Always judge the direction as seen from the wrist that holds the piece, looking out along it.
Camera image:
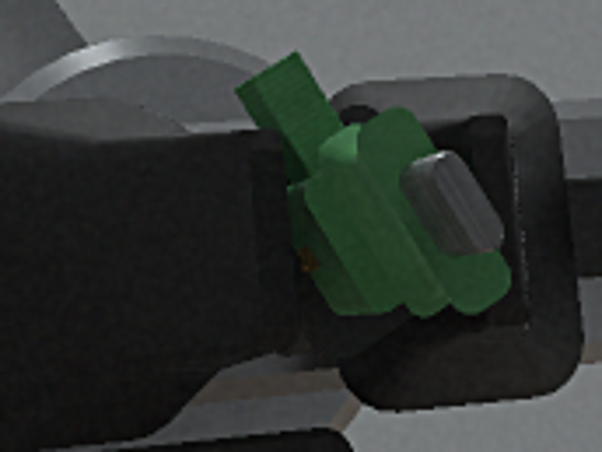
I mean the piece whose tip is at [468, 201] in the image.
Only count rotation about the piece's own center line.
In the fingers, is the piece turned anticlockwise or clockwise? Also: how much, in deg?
Clockwise, 27 deg
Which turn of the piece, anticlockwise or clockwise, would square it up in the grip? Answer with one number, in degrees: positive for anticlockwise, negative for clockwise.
27
